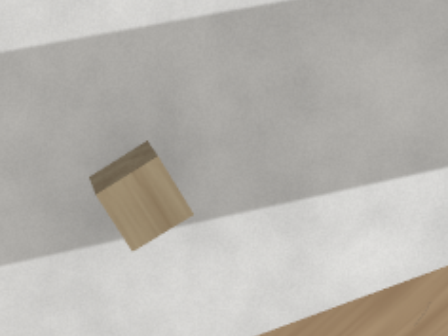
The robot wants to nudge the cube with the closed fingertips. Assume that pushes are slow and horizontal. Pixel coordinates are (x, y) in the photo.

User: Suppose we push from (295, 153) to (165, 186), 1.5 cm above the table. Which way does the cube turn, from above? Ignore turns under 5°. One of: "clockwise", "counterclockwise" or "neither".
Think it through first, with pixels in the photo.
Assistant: In the photo, it goes mostly left.
The center of mass is at (140, 195).
The push's line passes through the center of mass.
Pushing left, through the center of mass, slides it with almost no turn.
Answer: neither
